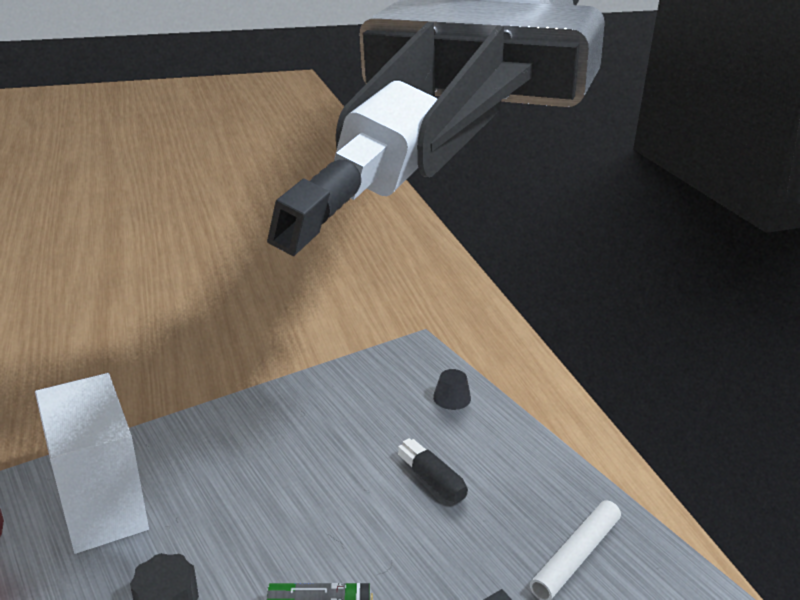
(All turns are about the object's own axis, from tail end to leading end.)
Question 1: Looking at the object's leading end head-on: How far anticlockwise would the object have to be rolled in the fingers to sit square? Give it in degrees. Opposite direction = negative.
20
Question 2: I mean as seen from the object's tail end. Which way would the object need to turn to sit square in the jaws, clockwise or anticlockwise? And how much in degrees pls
clockwise, 20 degrees
